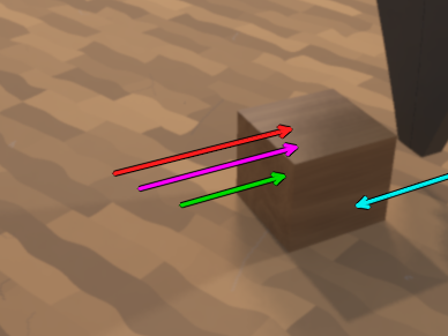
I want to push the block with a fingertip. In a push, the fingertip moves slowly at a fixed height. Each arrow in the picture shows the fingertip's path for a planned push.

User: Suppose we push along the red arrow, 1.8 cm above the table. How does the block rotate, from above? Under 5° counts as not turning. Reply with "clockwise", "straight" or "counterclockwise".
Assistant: clockwise
